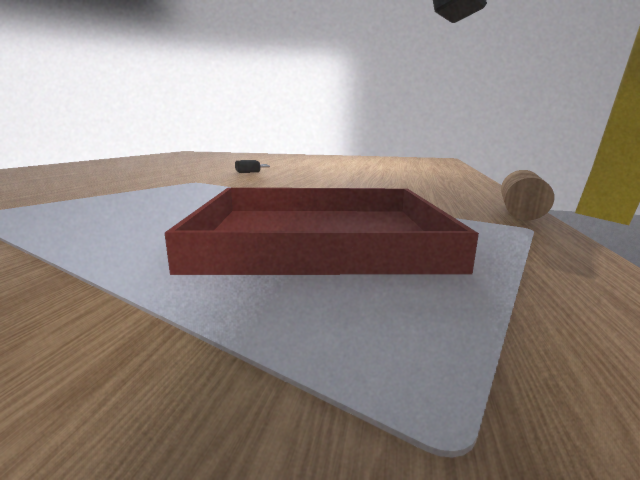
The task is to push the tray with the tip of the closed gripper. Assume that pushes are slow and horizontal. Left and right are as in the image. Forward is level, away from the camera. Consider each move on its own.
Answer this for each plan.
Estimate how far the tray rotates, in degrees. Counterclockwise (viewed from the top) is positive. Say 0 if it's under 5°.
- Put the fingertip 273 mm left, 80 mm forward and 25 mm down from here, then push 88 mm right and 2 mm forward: 0
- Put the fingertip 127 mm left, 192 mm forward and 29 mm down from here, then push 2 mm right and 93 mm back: -17
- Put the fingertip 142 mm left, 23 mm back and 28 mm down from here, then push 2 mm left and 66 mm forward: 0
